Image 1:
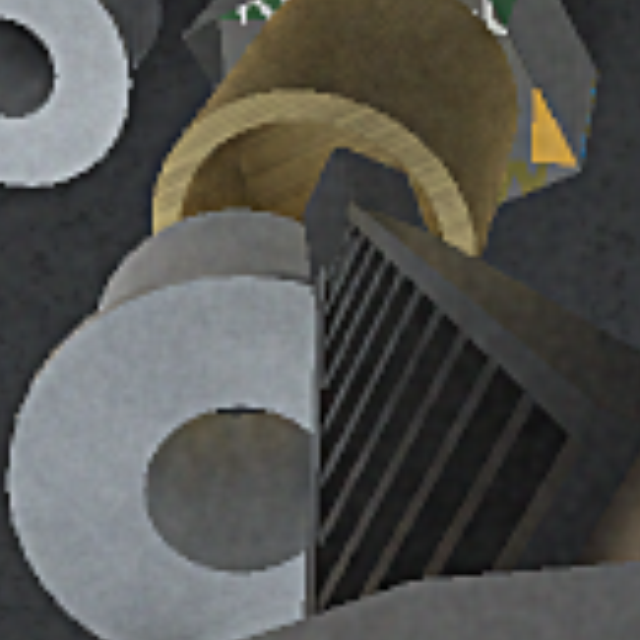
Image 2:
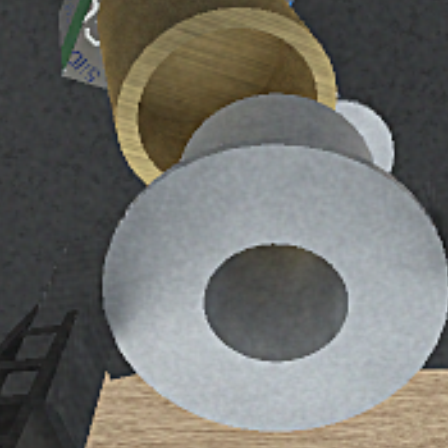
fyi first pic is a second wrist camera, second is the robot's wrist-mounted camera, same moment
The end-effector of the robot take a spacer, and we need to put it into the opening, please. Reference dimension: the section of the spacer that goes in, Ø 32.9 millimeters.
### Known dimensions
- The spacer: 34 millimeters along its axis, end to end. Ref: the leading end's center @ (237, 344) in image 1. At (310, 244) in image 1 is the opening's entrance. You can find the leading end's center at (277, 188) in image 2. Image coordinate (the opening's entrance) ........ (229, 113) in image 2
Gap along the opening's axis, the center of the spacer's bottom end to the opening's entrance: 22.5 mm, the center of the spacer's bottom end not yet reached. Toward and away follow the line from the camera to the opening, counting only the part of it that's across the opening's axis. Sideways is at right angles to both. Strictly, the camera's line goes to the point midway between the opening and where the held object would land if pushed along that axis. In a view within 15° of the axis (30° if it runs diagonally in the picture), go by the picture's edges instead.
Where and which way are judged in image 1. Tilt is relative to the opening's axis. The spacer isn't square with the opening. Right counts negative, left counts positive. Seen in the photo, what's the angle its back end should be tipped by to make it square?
11.8°
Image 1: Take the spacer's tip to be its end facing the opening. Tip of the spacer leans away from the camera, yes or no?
Yes
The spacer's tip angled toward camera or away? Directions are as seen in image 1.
away
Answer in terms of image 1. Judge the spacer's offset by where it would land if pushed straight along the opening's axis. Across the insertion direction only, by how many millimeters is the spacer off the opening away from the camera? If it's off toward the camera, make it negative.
+2 mm
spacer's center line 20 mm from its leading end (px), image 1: (238, 425)
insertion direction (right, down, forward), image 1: [0.28, -0.55, 0.79]
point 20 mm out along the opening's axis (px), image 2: (256, 172)
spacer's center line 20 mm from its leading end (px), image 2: (276, 251)
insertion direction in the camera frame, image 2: [-0.29, -0.49, 0.82]
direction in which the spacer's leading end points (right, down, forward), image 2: [-0.02, -0.37, 0.93]
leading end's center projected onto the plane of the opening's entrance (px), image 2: (244, 120)
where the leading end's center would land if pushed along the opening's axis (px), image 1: (285, 250)
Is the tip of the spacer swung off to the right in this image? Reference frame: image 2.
Yes.
